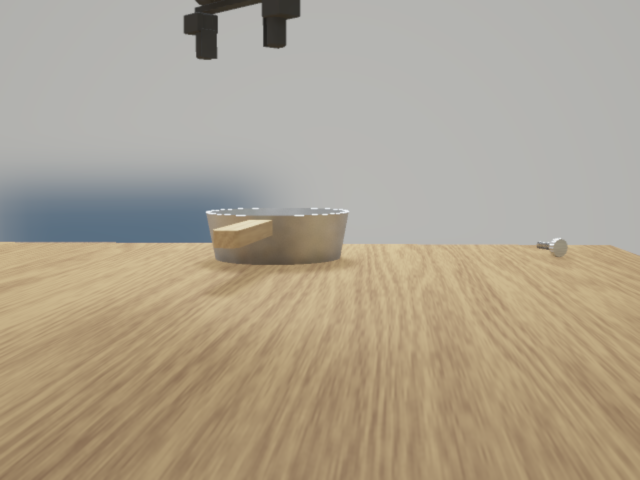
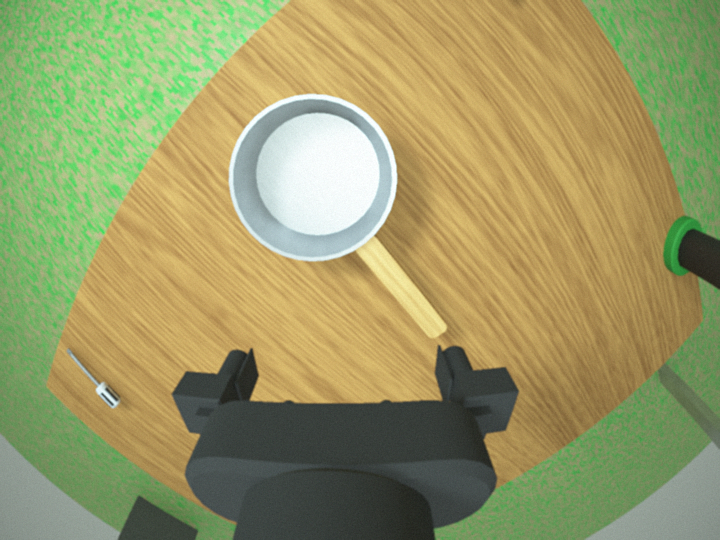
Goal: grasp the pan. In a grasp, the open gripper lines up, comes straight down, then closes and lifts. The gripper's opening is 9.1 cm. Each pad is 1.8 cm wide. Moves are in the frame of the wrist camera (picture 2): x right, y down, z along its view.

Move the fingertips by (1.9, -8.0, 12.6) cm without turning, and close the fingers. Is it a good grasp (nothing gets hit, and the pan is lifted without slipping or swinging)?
No

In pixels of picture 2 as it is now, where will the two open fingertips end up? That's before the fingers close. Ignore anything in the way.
(320, 231) and (425, 229)

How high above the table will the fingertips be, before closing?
5.0 cm

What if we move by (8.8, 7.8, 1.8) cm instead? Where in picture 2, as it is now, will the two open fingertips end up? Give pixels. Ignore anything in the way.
(416, 472) and (547, 451)

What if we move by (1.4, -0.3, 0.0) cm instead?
(282, 358) and (463, 352)
